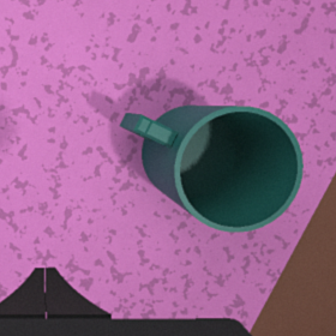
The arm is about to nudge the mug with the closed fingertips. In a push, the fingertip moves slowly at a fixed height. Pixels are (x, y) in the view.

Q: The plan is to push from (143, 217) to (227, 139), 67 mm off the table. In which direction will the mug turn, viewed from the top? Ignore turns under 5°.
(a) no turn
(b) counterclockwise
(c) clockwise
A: c
